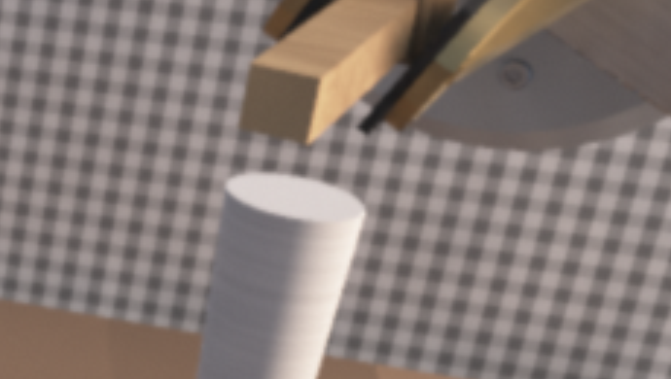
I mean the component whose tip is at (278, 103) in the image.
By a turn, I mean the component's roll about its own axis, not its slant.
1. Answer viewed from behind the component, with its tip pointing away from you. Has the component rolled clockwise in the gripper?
Yes

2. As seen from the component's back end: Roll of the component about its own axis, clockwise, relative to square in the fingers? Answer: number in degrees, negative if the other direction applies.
26

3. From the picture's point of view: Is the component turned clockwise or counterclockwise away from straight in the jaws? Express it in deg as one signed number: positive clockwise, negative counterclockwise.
-26

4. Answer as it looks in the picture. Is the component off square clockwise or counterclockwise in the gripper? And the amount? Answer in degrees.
26° counterclockwise
